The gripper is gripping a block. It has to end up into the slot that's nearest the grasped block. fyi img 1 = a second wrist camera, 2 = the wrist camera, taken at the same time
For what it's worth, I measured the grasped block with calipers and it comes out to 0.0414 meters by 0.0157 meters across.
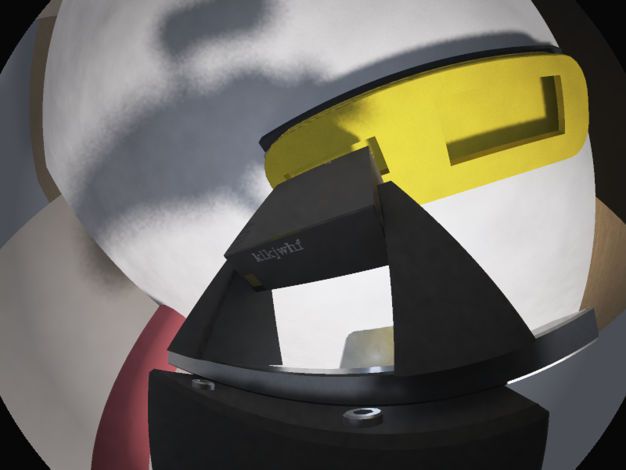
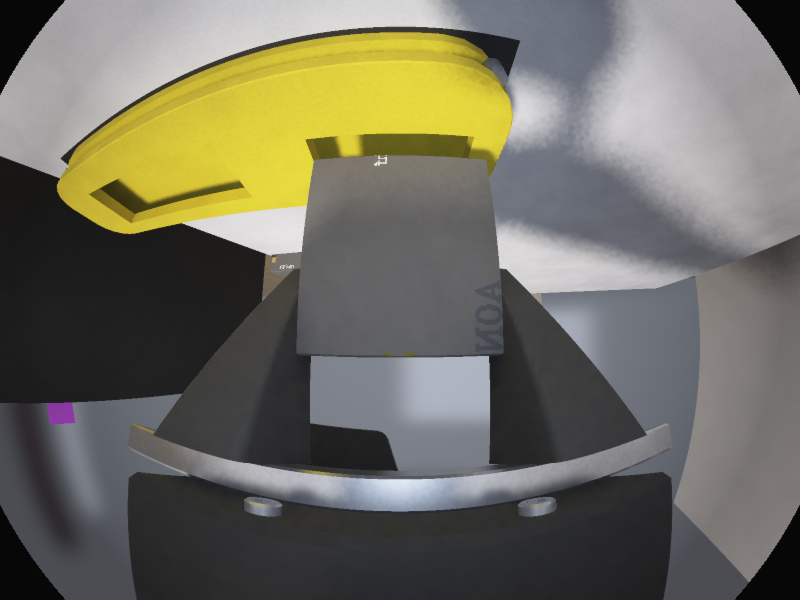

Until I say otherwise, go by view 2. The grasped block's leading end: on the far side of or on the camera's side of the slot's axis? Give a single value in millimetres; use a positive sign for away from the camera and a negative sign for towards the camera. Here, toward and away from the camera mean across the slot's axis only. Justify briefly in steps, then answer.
View 2: leading end at [399, 172], slot at [389, 155]
View 1: leading end at [328, 182], slot at [335, 173]
Let g be the gap along the axis, d the offset away from view 2's camera, and s the offset to the right in view 2
s ≈ 2.7 mm
In view 2 it looks 4.4 mm out along the axis: 0.73 g + 0.68 d - 0.02 s = 4.4
In view 1 it looks 4.2 mm out along the axis: 0.44 g - 0.74 d + 0.51 s = 4.2
Solving: g = 6.2 mm, d = -0.1 mm
So: -0.1
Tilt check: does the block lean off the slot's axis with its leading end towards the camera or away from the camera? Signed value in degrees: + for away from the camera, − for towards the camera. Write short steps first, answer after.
Leading end at [399, 172]
30 mm back along its center line: [399, 285]
If it were straight, that would be at [400, 282]
The difference has a component of 3.4 px away from the camera
At about 1.31 px/mm, that's 3.4 / 1.31 = 2.6 mm
Its back end leans asin(2.6 / 30) = 5° that way, so its leading end points towards the camera
So: -5
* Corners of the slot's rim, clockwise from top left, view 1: [283, 175], [374, 135], [390, 172], [302, 204]
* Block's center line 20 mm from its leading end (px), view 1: [319, 206]
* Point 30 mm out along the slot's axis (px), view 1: [327, 214]
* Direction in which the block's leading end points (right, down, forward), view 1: [0.20, -0.60, 0.77]
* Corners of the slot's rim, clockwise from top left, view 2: [305, 139], [474, 136], [462, 176], [320, 178]
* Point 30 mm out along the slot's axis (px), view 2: [388, 256]
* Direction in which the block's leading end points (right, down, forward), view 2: [0.00, -0.99, 0.15]
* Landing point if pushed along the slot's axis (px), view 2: [399, 155]
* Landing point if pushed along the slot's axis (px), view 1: [329, 175]
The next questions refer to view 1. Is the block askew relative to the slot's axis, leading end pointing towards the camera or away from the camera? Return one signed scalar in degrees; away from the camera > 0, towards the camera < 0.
4
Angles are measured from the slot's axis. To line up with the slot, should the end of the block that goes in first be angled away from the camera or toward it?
toward
